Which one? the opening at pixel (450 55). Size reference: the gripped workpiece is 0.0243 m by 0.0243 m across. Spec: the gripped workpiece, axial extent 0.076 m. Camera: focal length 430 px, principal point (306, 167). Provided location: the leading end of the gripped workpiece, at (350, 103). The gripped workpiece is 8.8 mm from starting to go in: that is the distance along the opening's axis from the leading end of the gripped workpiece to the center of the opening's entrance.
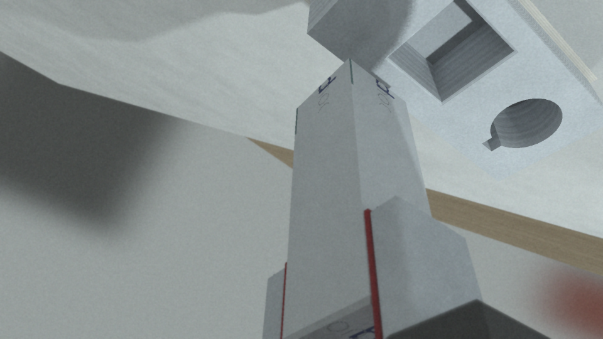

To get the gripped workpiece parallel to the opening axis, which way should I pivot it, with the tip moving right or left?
right
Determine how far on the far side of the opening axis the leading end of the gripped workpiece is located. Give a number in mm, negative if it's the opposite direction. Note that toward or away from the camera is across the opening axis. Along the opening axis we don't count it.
4.5
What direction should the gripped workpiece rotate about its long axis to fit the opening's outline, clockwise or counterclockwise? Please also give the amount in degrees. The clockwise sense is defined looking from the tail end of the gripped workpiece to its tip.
0°
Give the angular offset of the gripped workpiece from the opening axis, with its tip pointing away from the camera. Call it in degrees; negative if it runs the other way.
1
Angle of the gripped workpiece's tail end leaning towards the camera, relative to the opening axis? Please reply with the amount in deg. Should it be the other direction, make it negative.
1
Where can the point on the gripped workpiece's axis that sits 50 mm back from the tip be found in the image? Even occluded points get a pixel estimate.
(360, 233)
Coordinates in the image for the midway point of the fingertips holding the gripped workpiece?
(359, 255)
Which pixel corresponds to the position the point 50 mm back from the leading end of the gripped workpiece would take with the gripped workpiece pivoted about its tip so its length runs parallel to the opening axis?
(352, 237)
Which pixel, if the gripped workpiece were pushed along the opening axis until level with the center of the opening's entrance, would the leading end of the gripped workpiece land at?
(350, 86)
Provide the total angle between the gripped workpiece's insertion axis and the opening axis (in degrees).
3°
